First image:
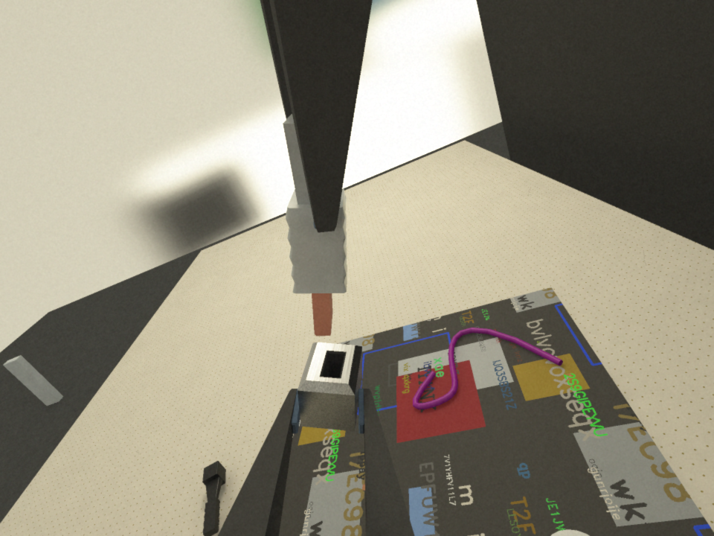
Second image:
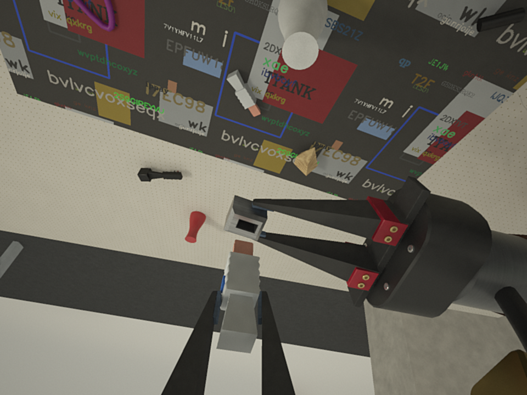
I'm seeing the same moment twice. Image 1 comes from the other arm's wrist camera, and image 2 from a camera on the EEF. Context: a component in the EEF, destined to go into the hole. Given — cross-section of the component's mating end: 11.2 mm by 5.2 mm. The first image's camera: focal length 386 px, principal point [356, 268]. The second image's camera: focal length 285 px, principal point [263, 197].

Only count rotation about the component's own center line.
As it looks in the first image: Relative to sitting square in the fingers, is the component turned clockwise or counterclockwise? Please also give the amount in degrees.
14° clockwise
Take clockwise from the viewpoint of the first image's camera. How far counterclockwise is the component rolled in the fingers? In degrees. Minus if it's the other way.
-14
